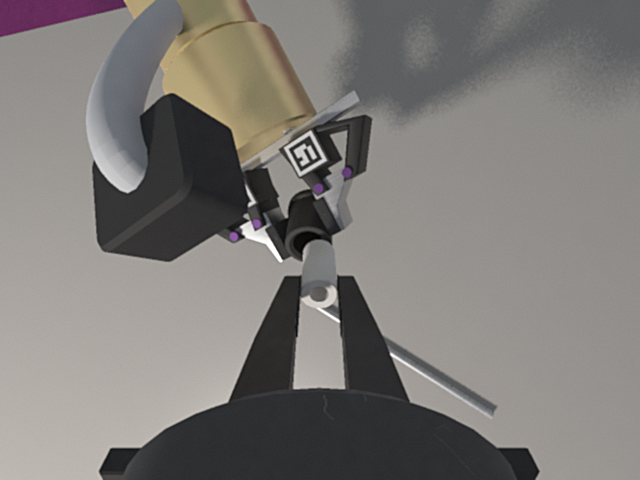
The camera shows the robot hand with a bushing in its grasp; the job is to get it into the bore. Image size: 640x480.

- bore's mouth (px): x=308, y=246
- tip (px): x=319, y=253
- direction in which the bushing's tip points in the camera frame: [0.00, -0.50, 0.87]
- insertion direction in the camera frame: [0.03, -0.63, 0.77]
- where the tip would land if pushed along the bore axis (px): x=319, y=248
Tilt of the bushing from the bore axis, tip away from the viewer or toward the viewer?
away
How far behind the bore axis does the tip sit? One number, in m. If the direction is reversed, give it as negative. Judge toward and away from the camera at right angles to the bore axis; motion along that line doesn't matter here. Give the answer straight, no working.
+0.001
